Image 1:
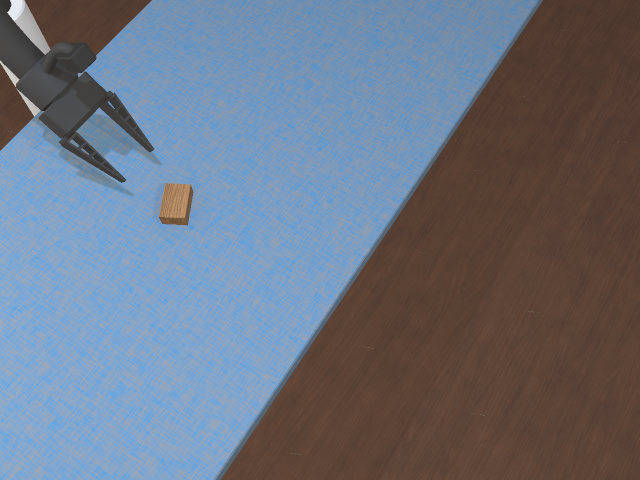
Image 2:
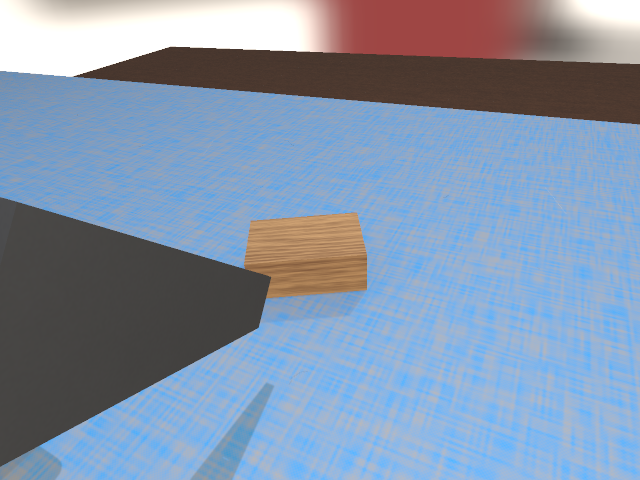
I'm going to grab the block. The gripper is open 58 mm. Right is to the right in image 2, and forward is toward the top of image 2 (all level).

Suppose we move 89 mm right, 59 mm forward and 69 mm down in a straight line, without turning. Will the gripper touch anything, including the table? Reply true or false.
true
